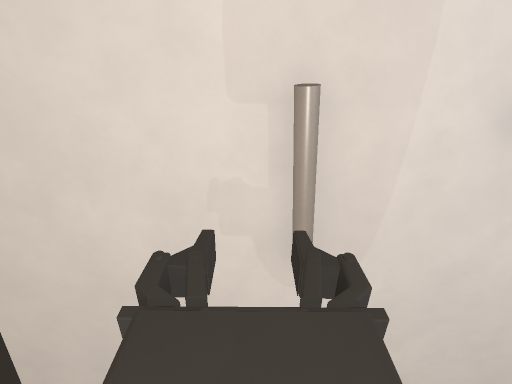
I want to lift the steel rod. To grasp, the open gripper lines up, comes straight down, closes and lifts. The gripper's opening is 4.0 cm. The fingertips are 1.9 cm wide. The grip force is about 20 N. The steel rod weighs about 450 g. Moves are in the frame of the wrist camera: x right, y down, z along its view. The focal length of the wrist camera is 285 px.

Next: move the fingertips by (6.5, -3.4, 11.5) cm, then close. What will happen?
A finger hits the steel rod on the way in.
